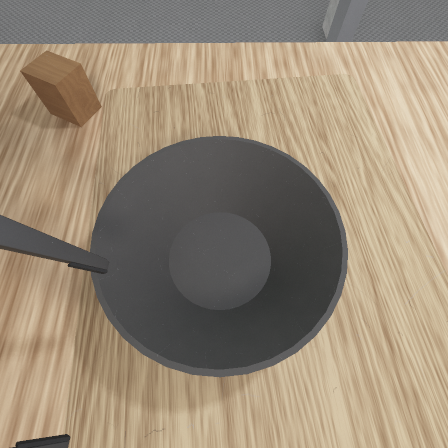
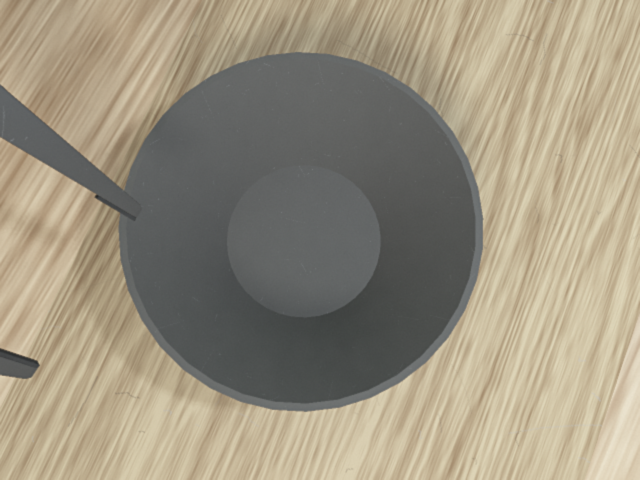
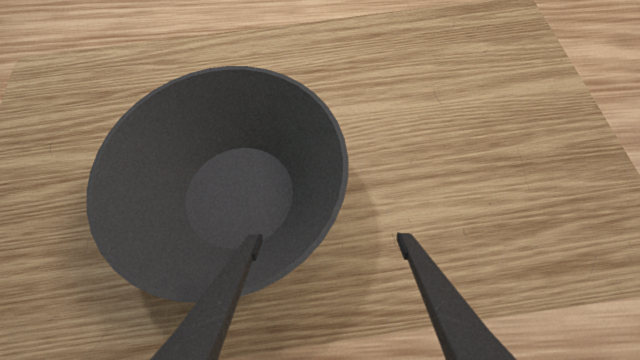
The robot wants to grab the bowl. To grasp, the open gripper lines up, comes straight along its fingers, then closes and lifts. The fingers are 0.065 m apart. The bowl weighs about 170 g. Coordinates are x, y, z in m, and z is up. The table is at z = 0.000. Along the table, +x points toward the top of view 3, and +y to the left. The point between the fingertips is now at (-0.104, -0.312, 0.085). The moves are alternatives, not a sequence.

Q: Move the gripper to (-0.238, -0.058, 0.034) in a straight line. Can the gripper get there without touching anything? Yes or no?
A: No

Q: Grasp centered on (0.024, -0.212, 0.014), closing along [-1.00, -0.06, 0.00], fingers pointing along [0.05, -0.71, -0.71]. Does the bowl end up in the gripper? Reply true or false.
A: false

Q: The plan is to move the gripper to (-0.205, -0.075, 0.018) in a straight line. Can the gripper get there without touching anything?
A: No.

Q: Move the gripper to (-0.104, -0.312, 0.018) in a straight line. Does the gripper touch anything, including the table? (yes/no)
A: yes
